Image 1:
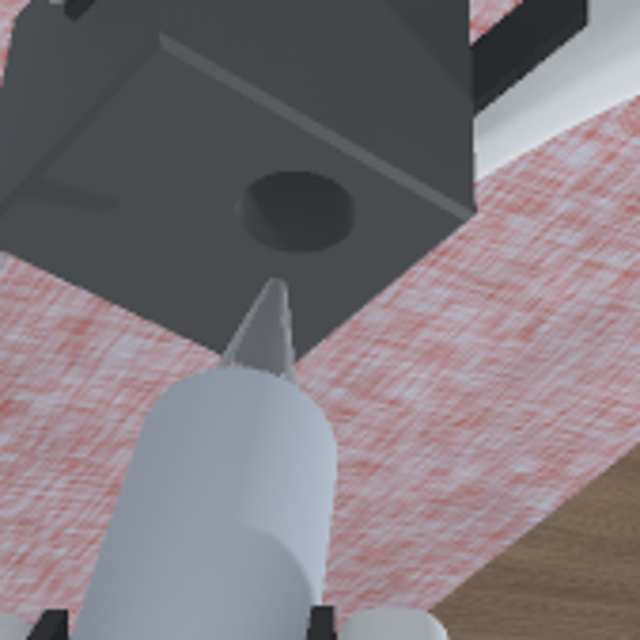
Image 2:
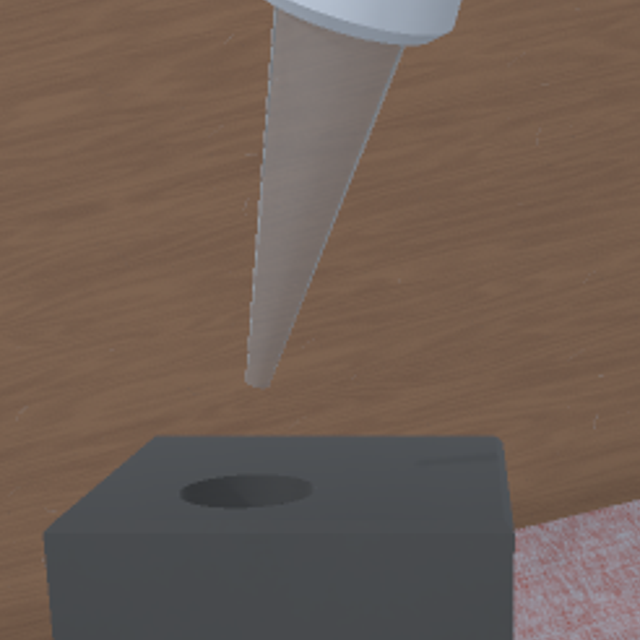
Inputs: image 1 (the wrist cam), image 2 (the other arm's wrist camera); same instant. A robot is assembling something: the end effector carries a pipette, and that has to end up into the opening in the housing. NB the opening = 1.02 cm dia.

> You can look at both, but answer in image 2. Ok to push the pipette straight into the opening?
No. Tilt the pipette's back end 13° left and 22° farther from the camera, pivoting on its tip. Shift the pipette 1.1 mm left and 1.1 mm closer to the camera. Then guide it straight in.
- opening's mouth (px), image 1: [296, 213]
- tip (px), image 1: [275, 287]
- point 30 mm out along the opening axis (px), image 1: [282, 505]
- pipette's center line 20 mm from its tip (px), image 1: [251, 398]
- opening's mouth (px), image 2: [247, 490]
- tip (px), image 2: [257, 382]
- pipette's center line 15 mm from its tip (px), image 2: [300, 196]
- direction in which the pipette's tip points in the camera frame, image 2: [-0.29, 0.79, 0.54]
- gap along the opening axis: 8.1 mm
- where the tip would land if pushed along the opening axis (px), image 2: [262, 486]
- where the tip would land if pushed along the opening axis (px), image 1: [279, 216]
